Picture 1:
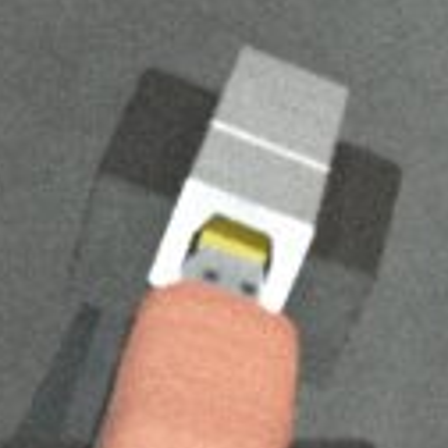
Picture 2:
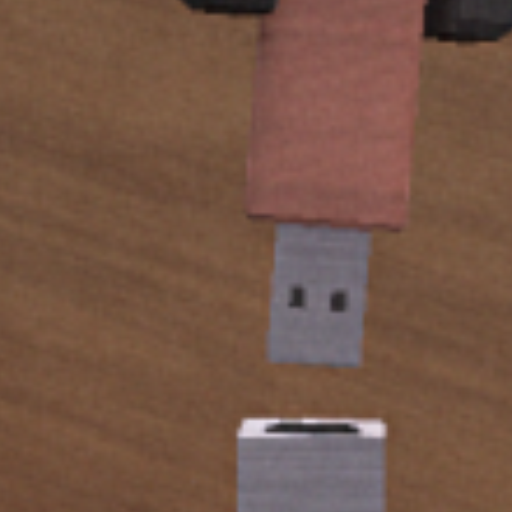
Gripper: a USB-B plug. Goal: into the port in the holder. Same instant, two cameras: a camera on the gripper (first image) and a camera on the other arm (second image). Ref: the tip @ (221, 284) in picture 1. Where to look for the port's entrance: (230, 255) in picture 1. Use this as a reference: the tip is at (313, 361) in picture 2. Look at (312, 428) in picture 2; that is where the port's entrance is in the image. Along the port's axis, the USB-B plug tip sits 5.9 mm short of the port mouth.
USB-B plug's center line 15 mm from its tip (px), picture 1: (207, 369)
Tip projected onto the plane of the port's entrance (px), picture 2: (312, 428)
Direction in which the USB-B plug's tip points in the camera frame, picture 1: [0.01, -0.56, 0.83]
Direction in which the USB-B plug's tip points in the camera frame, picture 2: [-0.08, 0.99, 0.14]
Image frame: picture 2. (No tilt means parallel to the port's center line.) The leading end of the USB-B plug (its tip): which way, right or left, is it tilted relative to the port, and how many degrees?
Left, 4°
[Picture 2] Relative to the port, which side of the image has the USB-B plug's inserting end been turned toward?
Left
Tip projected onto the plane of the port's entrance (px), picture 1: (231, 255)
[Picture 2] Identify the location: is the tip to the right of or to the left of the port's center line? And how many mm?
0.0 mm
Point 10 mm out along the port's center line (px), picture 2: (313, 315)
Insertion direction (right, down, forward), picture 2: [0.00, 0.99, 0.15]
